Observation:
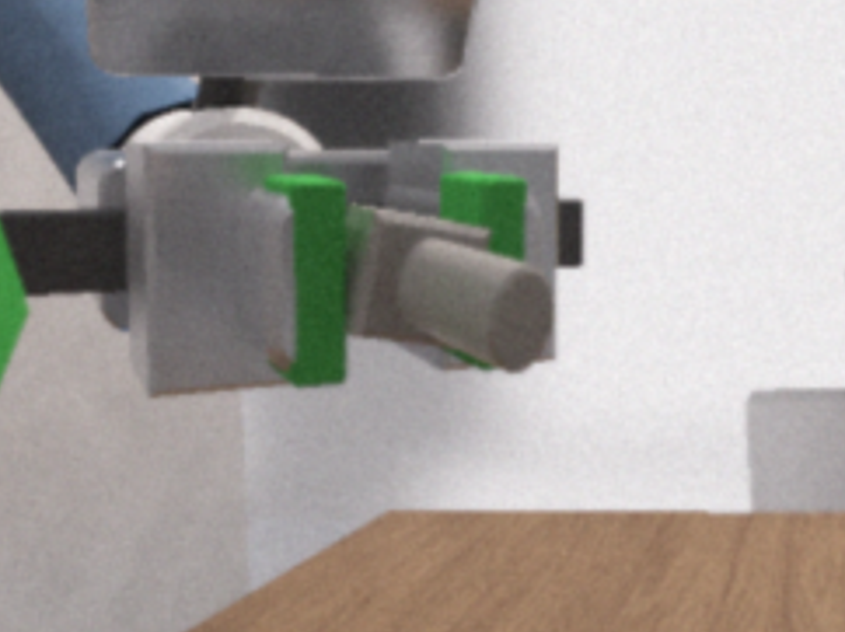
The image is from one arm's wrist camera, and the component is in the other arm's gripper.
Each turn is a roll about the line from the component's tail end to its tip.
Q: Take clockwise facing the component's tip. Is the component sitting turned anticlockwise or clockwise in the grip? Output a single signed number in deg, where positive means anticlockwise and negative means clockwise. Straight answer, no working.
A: -11
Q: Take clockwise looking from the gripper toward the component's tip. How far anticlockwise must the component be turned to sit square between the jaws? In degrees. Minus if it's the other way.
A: -11
